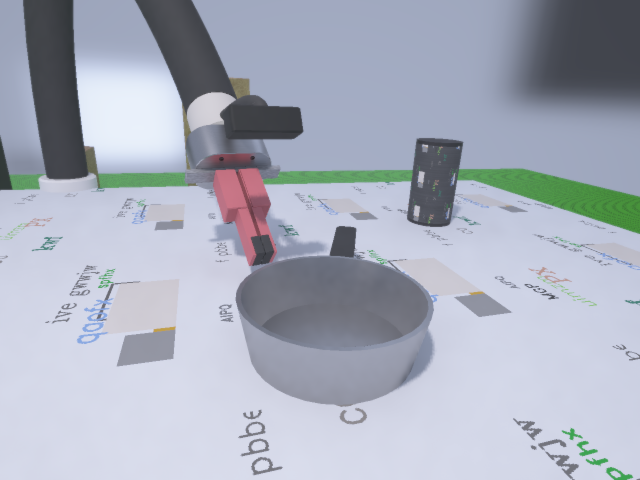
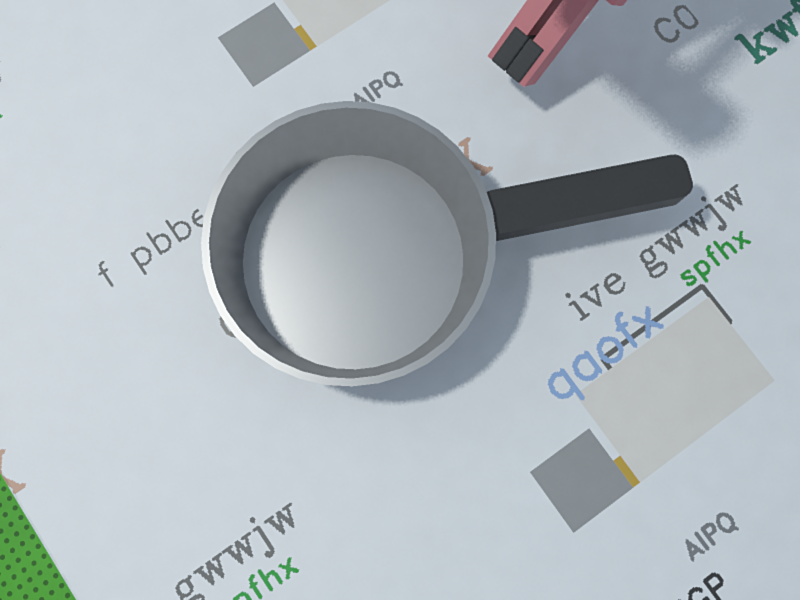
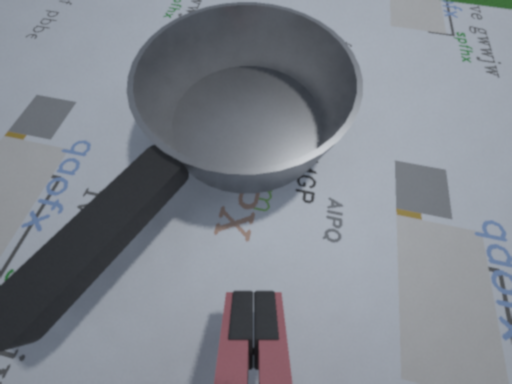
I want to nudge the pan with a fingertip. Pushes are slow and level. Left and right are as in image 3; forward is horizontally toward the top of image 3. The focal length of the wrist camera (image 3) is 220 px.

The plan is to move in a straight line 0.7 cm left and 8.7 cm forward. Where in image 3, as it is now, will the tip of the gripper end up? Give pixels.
(242, 149)

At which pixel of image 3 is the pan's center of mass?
(241, 113)

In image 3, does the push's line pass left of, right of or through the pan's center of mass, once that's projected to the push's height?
Through it

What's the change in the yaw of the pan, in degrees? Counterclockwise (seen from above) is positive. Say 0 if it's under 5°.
0

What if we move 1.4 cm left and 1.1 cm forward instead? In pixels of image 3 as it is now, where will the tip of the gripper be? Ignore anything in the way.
(224, 281)
